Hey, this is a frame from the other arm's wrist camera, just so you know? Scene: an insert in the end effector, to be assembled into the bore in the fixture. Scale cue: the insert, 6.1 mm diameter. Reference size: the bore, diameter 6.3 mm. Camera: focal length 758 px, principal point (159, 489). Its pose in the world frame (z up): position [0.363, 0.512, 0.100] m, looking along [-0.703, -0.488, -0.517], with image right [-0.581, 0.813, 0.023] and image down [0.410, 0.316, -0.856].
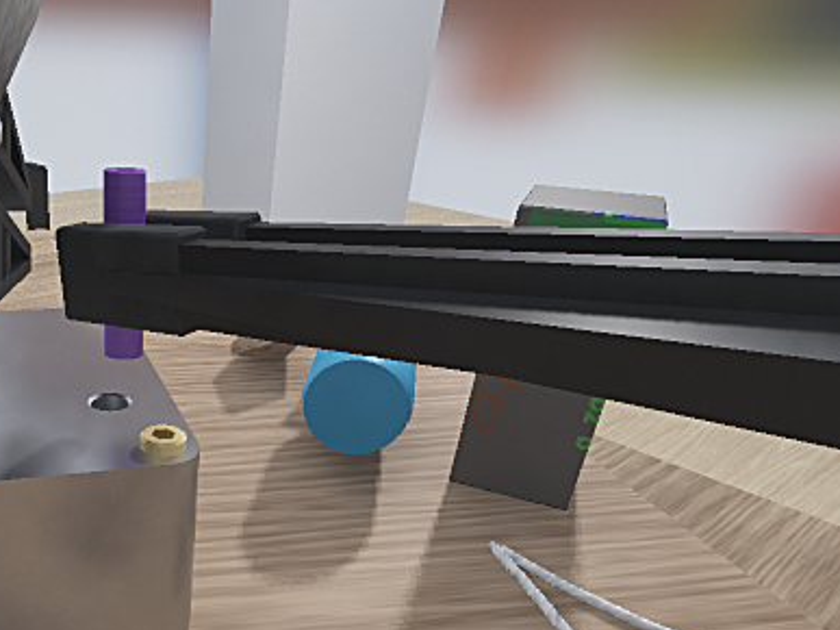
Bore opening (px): (109, 401)
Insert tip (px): (123, 353)
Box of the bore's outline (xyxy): [90, 394, 129, 410]
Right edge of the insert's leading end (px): (143, 353)
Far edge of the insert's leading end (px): (123, 347)
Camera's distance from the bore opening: 12.6 cm
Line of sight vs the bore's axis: 65 degrees
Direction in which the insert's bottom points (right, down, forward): [-0.03, 0.88, 0.48]
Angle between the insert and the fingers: 84 degrees
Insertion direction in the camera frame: [-0.02, 0.86, 0.52]
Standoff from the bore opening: 9.3 mm
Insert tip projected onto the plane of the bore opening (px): (123, 408)
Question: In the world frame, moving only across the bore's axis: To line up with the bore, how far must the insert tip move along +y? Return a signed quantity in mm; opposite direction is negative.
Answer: -3.3
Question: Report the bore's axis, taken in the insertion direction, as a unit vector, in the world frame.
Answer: [0.00, 0.00, -1.00]
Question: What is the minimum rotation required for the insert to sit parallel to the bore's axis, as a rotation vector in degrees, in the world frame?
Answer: [-1, 2, 0]
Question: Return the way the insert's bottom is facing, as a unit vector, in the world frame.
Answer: [0.04, 0.02, -1.00]
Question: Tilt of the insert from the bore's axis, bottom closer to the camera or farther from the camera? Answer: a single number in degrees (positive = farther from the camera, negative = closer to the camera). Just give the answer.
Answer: -2
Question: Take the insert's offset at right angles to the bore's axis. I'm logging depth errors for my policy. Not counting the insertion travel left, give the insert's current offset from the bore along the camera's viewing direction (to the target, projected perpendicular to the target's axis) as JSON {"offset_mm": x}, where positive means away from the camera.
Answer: {"offset_mm": -2.4}
